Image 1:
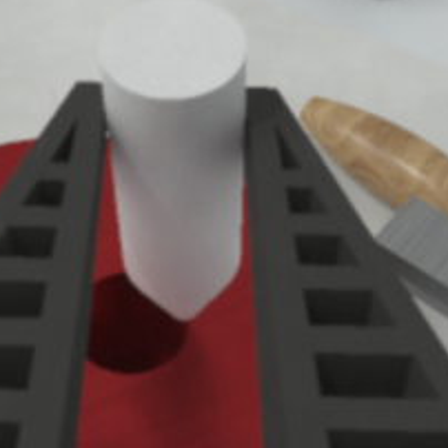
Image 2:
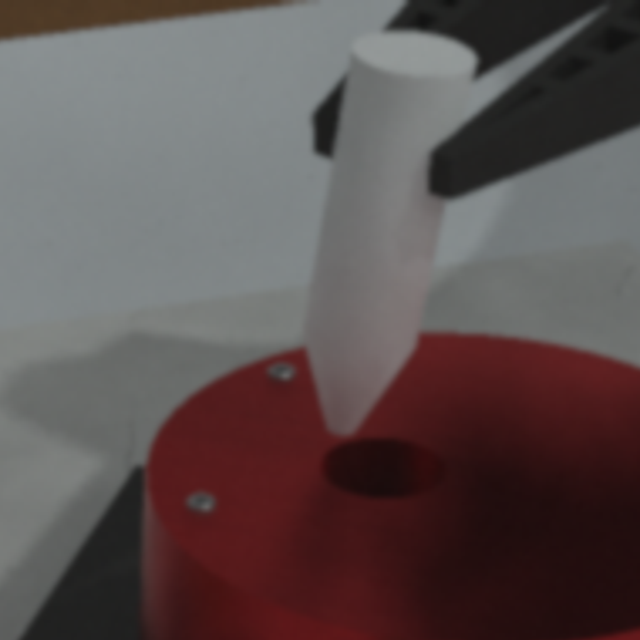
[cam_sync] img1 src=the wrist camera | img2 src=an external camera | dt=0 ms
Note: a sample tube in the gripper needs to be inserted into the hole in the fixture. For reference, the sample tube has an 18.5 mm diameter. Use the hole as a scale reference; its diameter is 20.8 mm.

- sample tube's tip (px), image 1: (184, 308)
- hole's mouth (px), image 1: (130, 320)
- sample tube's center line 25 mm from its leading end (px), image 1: (180, 221)
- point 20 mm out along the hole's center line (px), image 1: (130, 249)
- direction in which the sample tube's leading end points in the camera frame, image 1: [0.02, 0.69, 0.73]
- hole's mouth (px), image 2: (382, 467)
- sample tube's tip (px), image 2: (341, 428)
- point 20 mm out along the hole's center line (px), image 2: (395, 356)
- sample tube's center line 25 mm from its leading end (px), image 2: (368, 288)
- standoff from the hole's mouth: 3.9 mm
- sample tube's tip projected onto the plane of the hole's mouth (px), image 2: (339, 449)
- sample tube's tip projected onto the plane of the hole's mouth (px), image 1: (183, 320)
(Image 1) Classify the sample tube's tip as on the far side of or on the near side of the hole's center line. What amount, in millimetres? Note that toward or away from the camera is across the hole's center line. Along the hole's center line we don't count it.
0.3 mm to the far side
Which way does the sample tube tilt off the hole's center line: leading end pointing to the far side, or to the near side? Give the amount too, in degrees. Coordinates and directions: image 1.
4° to the far side
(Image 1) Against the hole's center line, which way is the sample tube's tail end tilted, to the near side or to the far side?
near side
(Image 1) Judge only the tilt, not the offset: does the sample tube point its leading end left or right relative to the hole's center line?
right
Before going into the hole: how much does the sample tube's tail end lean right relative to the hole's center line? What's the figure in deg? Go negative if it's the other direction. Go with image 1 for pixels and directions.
-3
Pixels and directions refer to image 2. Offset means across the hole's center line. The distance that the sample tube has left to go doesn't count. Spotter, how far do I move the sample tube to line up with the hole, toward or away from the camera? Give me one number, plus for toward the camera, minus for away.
+5.4 mm
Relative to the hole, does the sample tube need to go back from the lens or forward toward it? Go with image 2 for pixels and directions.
Forward toward the lens, 5.4 mm.
